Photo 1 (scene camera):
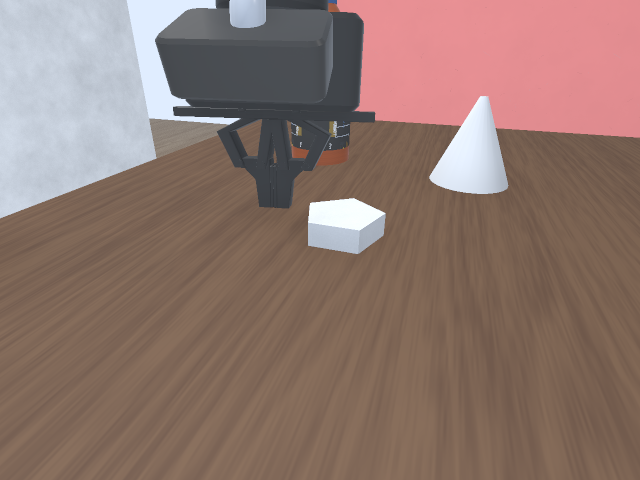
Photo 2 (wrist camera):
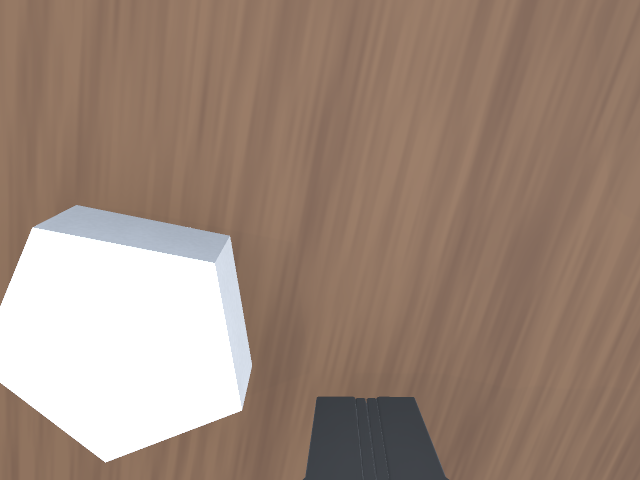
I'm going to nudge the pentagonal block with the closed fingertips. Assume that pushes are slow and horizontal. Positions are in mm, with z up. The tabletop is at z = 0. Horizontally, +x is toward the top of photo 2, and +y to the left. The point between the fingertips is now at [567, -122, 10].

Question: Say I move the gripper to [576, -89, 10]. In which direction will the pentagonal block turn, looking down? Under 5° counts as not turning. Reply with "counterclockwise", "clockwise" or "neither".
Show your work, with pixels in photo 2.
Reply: The push goes from [364, 417] to [207, 382].
In photo 2, it goes mostly left.
The center of mass is at [130, 330]. Projected to the push's height, it's at [127, 335].
The push's line passes below the center of mass.
Pushing left, below the center of mass, turns it clockwise.
Answer: clockwise

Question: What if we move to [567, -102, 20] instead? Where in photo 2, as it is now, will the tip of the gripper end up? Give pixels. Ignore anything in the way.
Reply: [265, 452]

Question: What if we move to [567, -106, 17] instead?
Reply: [284, 441]
